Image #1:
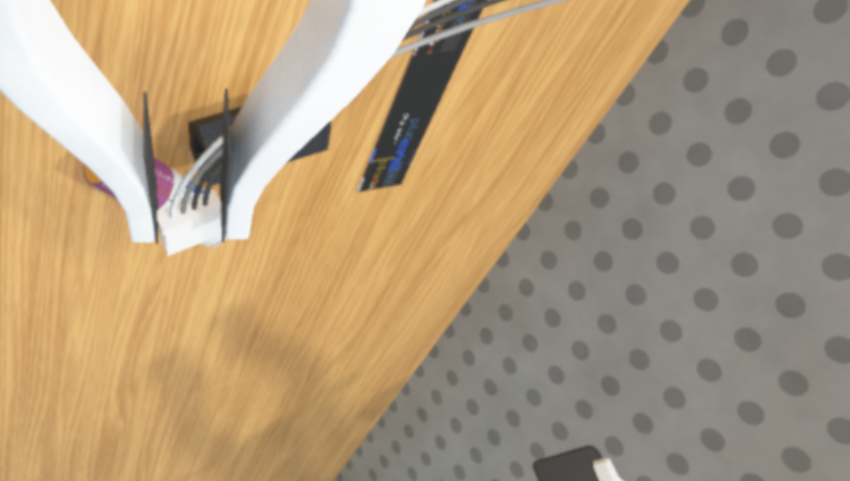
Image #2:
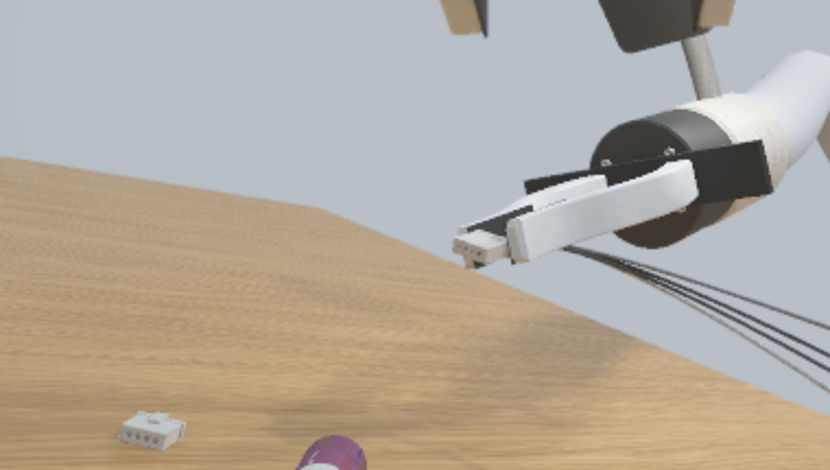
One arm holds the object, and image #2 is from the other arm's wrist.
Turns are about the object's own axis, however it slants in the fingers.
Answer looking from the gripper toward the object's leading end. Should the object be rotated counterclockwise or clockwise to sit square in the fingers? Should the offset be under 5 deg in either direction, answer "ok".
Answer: Clockwise
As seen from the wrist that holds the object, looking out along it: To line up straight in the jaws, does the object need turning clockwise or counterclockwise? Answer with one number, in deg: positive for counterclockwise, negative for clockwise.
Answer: -22
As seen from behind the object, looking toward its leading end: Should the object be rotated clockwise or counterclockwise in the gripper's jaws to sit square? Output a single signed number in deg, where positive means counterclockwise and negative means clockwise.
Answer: -22
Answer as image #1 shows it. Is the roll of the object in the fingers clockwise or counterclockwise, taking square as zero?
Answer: Counterclockwise
